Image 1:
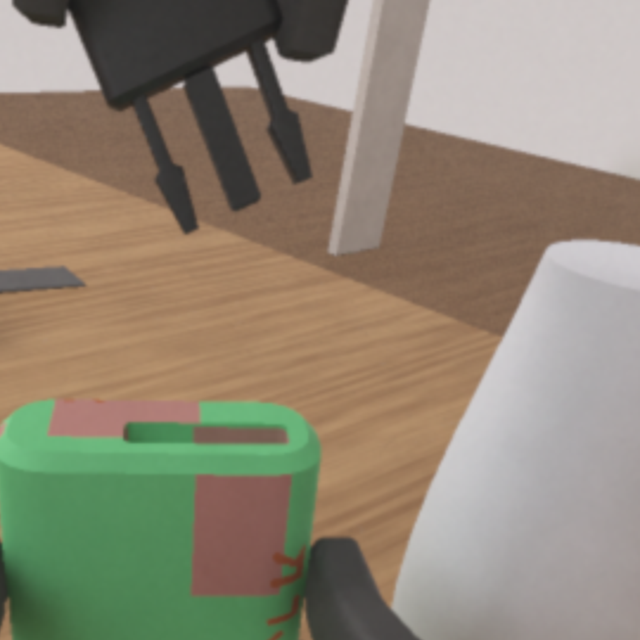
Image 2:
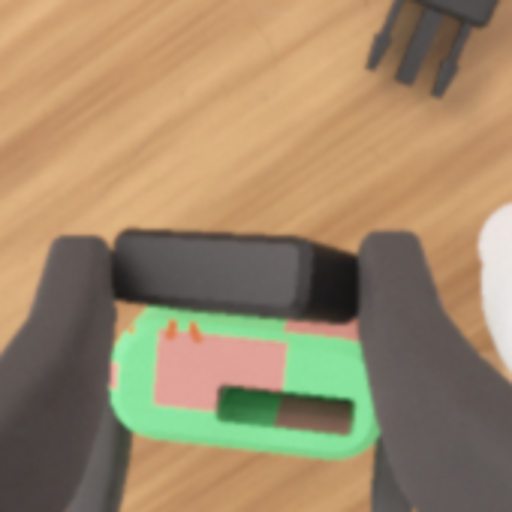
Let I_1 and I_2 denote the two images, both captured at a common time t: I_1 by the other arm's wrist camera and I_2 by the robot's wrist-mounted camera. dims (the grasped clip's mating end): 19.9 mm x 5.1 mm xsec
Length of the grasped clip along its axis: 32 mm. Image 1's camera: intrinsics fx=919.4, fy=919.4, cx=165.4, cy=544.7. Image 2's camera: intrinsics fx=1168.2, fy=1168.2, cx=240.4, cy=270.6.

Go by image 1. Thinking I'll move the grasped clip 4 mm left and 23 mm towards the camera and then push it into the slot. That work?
No. Tilt the grasped clip's back end 25° right and 12° towards the camera, pivoting on its leading end. Roll it 3° clockwise, as seen from its back end. Then make that move, and slide it straight in.

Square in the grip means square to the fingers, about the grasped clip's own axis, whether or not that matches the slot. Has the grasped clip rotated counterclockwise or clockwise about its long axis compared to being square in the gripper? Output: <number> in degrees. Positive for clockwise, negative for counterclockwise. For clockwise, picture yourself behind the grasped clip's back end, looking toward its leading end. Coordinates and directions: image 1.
8
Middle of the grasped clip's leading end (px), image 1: (247, 206)
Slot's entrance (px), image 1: (206, 433)
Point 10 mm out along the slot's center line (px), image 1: (209, 357)
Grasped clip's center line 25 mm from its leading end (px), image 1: (172, 10)
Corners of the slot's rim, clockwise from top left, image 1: (124, 421), (286, 424), (291, 445), (122, 442)
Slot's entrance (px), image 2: (285, 410)
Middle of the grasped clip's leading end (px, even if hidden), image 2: (331, 297)
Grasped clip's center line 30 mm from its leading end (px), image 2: (211, 271)
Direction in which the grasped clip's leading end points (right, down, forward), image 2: [0.48, 0.11, 0.87]
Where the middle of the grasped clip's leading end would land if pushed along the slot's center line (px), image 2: (336, 266)
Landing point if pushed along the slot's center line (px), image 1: (237, 365)
